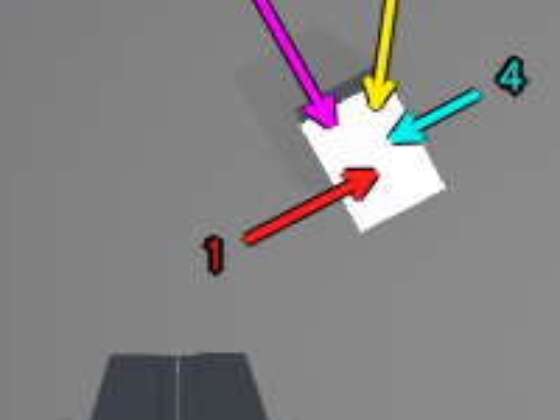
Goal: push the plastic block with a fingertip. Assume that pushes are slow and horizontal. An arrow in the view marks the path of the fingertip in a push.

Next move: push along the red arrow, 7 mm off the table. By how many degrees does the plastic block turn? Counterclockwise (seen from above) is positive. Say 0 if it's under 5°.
50
